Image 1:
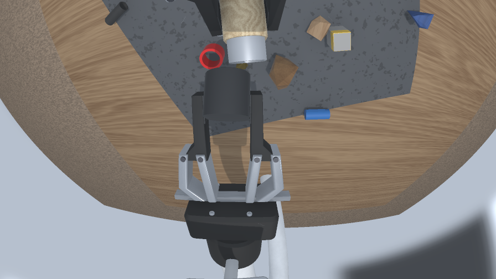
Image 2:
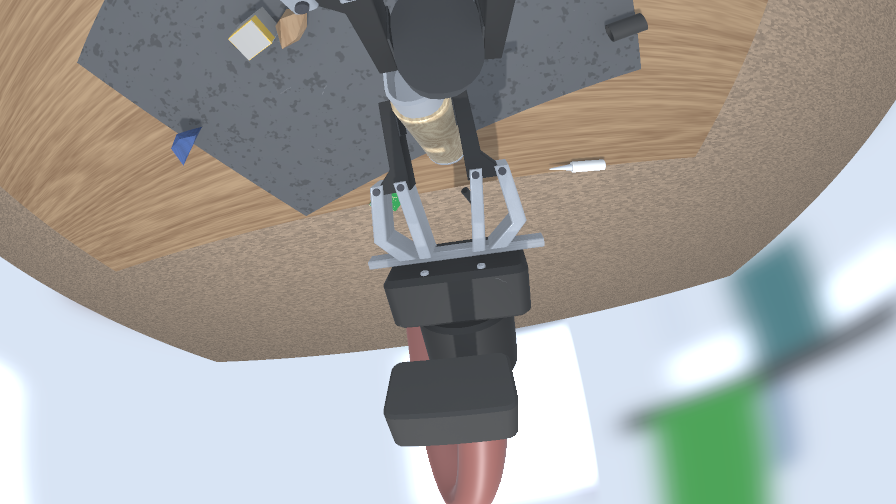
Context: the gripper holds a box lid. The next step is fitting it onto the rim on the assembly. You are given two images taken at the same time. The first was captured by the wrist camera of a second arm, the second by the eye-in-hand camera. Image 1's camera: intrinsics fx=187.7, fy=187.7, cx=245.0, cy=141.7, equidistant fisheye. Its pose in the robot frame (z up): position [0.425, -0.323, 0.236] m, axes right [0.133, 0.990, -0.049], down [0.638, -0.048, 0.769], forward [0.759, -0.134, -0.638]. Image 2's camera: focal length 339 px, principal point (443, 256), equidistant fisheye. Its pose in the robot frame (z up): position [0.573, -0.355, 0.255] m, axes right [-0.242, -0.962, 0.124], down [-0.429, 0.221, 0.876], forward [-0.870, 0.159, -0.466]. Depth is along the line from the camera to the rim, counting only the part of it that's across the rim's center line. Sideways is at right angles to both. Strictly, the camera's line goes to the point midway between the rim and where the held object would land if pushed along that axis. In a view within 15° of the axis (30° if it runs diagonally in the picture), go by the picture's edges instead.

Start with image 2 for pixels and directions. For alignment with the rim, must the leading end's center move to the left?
Yes

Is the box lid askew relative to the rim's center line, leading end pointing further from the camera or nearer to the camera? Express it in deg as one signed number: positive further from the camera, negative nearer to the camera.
23

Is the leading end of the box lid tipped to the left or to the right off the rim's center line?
Left

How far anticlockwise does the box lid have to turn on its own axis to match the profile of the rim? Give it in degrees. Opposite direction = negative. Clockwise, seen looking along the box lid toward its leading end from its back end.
2

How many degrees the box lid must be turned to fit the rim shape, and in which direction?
2° counterclockwise
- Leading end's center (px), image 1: (228, 78)
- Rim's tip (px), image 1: (247, 61)
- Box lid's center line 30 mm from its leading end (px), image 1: (226, 116)
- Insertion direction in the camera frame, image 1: [-0.09, -0.92, -0.37]
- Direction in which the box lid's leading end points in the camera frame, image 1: [0.03, -1.00, 0.00]
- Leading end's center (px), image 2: (437, 52)
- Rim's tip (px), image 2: (409, 71)
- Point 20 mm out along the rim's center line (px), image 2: (398, 50)
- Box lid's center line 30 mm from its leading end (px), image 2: (437, 37)
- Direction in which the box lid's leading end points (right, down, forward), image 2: [-0.01, -0.38, 0.92]
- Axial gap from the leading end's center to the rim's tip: 11.0 mm
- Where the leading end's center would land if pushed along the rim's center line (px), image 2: (441, 64)
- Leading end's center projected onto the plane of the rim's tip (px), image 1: (227, 64)

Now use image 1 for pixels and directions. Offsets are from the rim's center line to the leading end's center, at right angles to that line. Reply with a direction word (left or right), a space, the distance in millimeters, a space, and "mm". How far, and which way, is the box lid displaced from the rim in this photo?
left 15.7 mm

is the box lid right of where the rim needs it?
no
